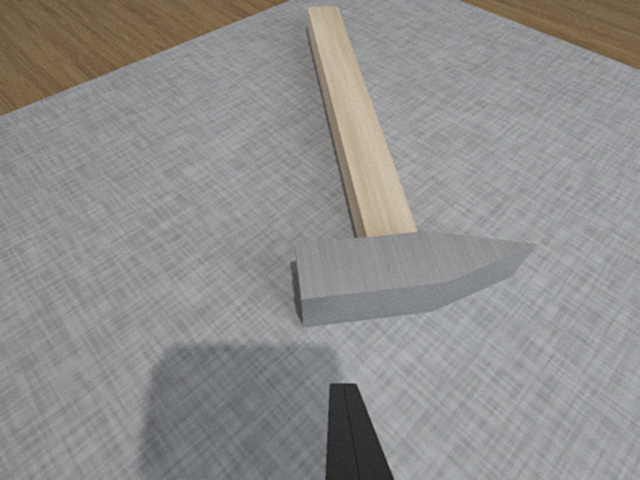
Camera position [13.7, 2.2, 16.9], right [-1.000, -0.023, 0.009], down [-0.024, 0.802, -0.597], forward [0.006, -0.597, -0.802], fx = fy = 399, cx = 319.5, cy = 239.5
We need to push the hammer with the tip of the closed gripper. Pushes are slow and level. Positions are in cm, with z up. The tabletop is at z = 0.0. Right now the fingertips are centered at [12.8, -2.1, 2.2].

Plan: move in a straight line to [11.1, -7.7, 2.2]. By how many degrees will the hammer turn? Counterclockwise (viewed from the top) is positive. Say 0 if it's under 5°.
0

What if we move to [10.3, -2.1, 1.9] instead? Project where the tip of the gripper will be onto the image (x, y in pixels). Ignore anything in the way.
[412, 393]

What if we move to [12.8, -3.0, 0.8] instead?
[340, 376]

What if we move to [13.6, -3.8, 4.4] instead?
[321, 317]

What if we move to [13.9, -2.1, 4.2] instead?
[312, 368]
